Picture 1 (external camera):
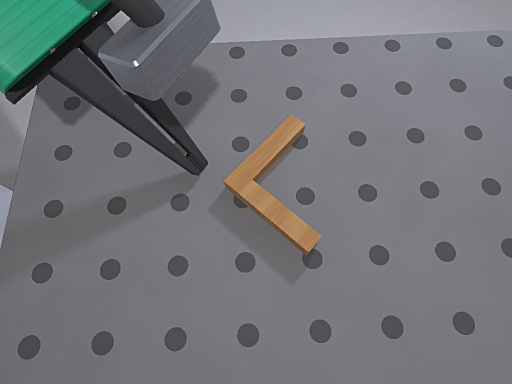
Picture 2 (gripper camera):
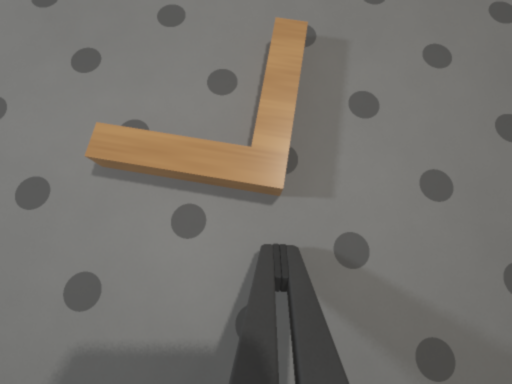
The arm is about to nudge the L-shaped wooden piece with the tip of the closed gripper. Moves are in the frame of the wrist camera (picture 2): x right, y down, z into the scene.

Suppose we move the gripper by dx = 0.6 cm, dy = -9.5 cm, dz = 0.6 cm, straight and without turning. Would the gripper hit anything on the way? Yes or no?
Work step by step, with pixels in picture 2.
Path of the gripper's tip: [278, 250] to [290, 26]
Height above the table: 0.4 cm to 2.3 cm
After 2.2 cm, a finger hits the L-shaped wooden piece at [280, 188].
Answer: Yes
